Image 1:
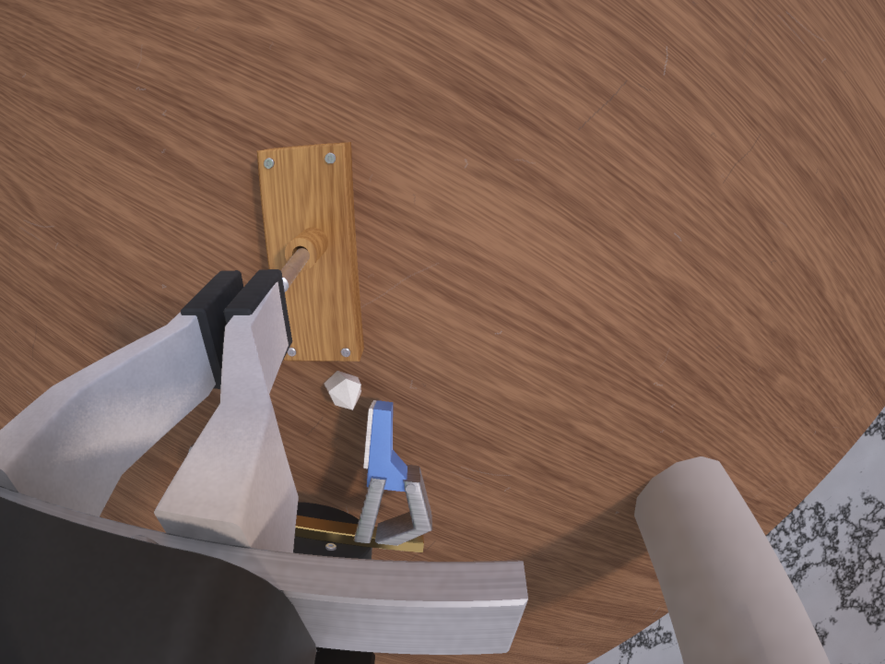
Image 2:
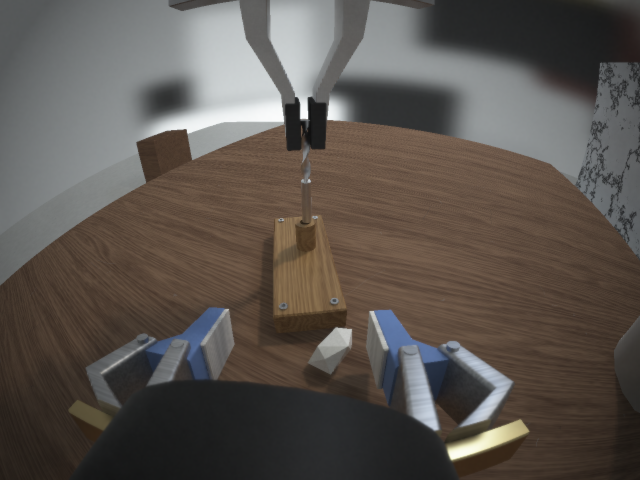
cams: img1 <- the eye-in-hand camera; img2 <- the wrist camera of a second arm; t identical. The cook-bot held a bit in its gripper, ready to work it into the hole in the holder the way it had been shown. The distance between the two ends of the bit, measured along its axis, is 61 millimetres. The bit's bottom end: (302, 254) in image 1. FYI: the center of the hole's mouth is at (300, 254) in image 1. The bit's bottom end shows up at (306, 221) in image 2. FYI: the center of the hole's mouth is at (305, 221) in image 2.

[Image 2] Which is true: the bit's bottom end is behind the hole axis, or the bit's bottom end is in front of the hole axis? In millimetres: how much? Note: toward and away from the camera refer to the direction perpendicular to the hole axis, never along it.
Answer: 0.0 mm
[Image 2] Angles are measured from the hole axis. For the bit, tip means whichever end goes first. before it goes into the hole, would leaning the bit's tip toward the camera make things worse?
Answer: no
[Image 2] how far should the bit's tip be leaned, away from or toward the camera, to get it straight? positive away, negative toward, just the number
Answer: -4°
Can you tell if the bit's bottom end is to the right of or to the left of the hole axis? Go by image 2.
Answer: Right
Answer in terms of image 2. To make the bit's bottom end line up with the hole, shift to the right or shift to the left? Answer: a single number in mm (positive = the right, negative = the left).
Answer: -1.0
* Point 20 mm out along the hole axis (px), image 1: (283, 271)
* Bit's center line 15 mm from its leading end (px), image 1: (291, 270)
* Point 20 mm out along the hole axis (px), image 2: (303, 191)
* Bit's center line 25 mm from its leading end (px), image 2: (306, 184)
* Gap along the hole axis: 0.3 mm
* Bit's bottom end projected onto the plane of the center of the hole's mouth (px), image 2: (306, 221)
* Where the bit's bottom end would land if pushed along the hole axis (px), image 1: (303, 254)
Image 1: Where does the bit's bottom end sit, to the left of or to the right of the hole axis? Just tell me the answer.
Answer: Right
